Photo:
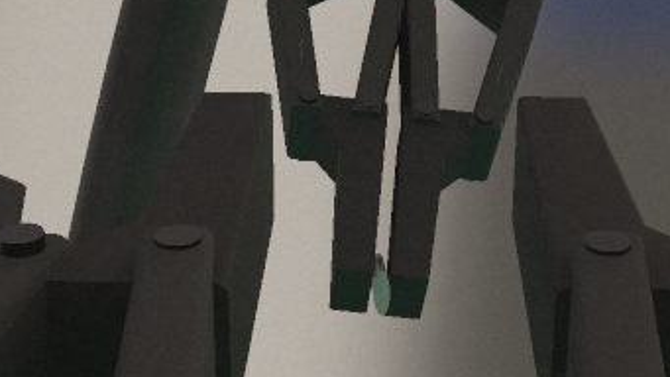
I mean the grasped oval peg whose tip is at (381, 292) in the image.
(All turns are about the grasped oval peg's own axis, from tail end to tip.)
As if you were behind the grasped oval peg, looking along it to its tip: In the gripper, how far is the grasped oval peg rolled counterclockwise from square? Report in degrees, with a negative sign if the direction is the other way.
-7
